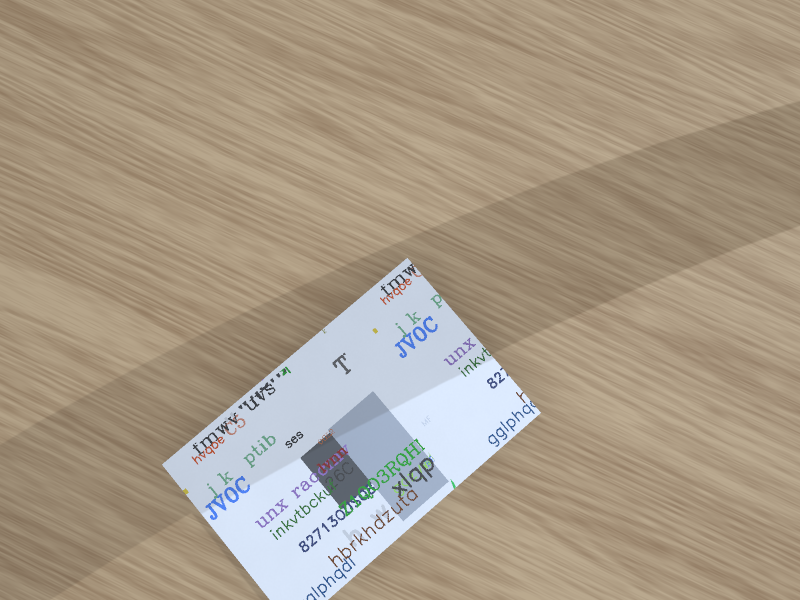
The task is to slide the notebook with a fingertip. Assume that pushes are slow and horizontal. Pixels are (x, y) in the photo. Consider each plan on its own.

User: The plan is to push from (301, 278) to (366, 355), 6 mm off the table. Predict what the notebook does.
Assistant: It slides, and turns clockwise by about 15° (seen from above).

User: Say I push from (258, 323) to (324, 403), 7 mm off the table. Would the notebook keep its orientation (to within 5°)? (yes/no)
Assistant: yes

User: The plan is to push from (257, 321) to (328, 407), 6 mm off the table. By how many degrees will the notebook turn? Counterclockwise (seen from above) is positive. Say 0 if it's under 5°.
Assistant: 0

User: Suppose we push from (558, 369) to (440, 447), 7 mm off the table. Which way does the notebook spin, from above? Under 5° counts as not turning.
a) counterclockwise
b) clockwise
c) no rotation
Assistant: b

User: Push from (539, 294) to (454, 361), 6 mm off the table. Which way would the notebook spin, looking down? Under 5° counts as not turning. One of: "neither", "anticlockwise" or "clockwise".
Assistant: neither

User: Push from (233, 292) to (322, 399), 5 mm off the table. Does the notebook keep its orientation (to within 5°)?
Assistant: Yes.
